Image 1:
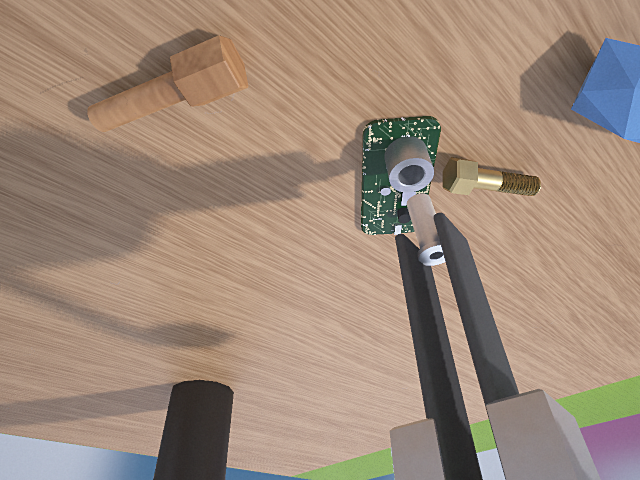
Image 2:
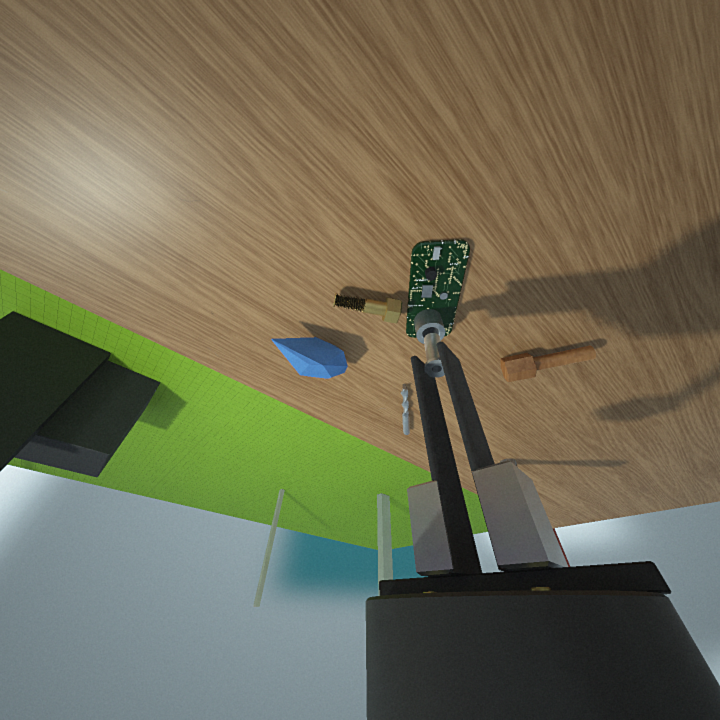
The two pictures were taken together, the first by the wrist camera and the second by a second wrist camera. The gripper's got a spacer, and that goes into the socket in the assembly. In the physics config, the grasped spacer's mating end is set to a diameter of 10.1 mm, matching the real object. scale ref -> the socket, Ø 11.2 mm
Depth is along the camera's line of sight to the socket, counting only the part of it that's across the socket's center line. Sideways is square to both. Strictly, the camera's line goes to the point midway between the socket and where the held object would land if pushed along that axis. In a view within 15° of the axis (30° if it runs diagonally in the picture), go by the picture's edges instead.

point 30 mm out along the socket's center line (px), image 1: (425, 226)

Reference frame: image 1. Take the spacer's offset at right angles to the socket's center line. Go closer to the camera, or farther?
Closer.

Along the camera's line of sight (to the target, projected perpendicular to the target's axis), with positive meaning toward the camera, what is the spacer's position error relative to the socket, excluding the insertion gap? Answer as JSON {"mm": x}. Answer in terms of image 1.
{"mm": -5}
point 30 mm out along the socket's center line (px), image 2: (438, 366)

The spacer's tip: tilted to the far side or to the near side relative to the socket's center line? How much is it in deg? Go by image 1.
near side, 5°
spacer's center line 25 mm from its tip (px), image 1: (434, 249)
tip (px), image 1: (418, 201)
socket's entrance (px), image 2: (430, 334)
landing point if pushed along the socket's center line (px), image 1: (413, 184)
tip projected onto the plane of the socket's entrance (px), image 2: (429, 328)
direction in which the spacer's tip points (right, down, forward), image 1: [-0.10, -0.80, 0.60]
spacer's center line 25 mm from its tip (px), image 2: (436, 365)
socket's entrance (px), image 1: (411, 176)
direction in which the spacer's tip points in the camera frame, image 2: [0.10, -0.65, 0.75]
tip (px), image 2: (432, 339)

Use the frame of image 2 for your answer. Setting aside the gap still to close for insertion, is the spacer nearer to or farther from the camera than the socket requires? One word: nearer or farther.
nearer

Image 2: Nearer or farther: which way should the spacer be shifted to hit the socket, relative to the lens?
Farther
